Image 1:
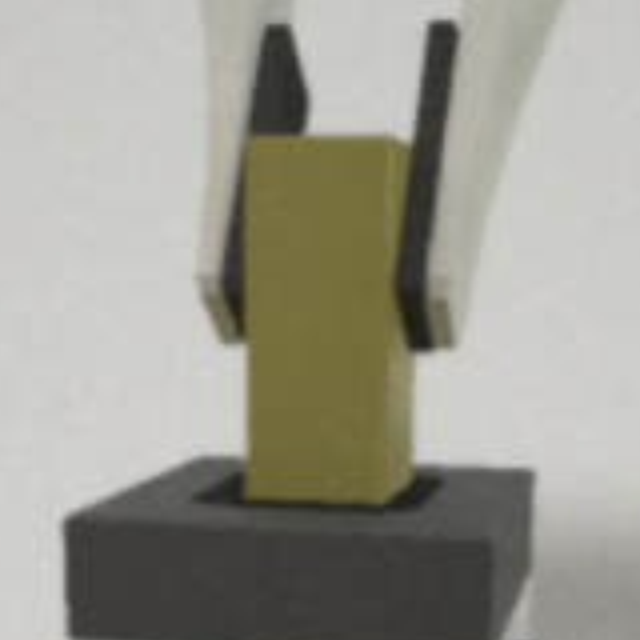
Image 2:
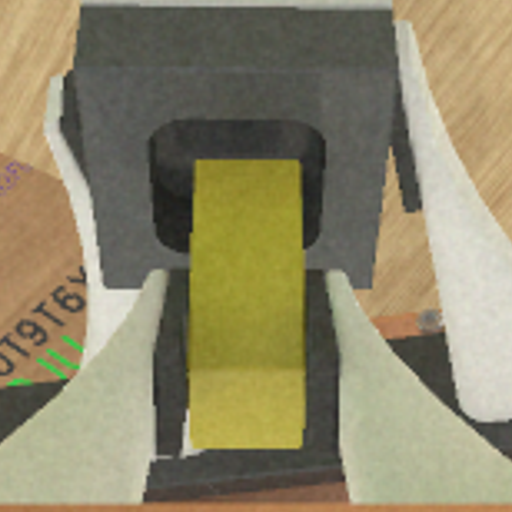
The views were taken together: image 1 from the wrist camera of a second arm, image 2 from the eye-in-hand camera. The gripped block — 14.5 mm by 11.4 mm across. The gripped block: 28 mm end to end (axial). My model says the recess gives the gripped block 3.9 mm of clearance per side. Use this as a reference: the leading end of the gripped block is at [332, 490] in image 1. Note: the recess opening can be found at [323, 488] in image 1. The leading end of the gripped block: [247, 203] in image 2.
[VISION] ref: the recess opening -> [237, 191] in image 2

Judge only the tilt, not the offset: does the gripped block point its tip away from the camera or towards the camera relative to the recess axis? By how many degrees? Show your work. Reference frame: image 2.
Tip at [247, 203]
20 mm back along its center line: [246, 347]
If it were straight, that would be at [247, 348]
The difference has a component of 0.8 px towards the camera
At about 5.69 px/mm, that's 0.8 / 5.69 = 0.1 mm
Its back end leans asin(0.1 / 20) = 0° that way
=> 0°
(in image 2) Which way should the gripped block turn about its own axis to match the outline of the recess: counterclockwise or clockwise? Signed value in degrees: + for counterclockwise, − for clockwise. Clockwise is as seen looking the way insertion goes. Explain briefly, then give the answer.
Across its tip, its midline runs from [196, 202] to [298, 203]
Matched to the recess, that would run from [196, 202] to [298, 203]
So it's rolled about 0°
=> 0
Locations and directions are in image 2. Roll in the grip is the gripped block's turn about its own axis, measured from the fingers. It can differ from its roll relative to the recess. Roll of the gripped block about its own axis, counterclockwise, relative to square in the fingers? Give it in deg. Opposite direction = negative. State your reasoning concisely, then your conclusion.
Across its tip, its midline runs from [196, 202] to [298, 203]
Square in the fingers, that would run from [196, 202] to [298, 203]
So it's rolled about 0°
=> 0
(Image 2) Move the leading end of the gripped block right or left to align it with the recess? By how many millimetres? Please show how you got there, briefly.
Tip at [247, 203], recess at [237, 191]
Gap along the axis ≈ 0.2 mm
Pushed straight in, it lands at [247, 201]
Its miss has a component of 10.3 px right
Scale that way ≈ 8.95 px/mm
Offset = 10.3 / 8.95 = 1.2 mm
=> 1.2 mm left
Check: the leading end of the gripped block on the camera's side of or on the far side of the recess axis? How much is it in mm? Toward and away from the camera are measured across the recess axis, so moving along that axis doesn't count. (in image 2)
1.8 mm to the far side
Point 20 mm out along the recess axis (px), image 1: [326, 245]
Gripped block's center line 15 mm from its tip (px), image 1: [334, 306]
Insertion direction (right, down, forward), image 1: [-0.01, 0.97, 0.26]
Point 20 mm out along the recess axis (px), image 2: [236, 336]
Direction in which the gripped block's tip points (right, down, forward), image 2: [-0.02, -0.77, 0.64]
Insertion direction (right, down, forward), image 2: [-0.02, -0.77, 0.64]
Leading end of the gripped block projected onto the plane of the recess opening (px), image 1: [332, 492]
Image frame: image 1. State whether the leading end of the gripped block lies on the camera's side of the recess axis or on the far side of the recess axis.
Camera's side
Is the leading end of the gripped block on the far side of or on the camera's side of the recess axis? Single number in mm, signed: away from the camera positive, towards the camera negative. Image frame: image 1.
-2.0
